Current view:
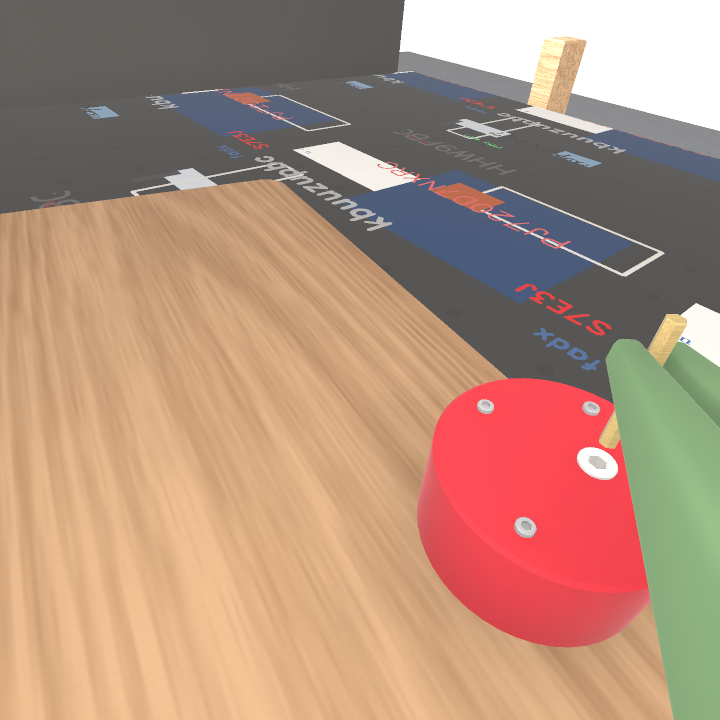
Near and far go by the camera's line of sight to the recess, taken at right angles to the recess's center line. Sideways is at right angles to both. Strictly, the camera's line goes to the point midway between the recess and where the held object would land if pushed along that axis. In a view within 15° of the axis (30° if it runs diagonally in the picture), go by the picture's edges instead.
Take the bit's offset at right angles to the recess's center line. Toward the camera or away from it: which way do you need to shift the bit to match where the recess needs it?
Away

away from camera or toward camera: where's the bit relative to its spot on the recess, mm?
toward camera, 3.1 mm
